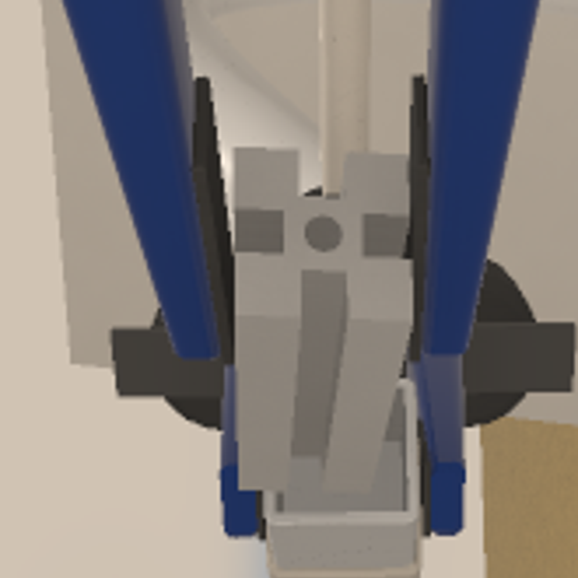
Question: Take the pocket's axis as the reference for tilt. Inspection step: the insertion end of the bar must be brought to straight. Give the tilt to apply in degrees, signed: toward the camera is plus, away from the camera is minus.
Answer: 2°
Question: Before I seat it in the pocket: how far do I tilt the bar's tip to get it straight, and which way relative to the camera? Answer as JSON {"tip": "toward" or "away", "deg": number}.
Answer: {"tip": "toward", "deg": 2}
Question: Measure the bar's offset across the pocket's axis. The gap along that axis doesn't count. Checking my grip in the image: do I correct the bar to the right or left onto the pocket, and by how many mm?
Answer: Right, 5 mm
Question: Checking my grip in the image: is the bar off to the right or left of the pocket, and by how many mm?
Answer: Left, 5 mm
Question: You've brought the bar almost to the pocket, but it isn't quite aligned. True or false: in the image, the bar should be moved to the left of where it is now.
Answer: False
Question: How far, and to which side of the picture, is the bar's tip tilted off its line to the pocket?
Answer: 5° to the left
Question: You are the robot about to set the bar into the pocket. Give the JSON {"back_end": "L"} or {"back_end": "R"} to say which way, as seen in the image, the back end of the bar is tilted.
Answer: {"back_end": "R"}
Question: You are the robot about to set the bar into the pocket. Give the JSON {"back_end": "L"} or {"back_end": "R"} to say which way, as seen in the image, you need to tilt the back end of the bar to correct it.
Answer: {"back_end": "L"}
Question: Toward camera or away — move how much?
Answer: 2 mm toward the camera.
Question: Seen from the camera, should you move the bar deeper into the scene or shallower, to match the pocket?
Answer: Shallower
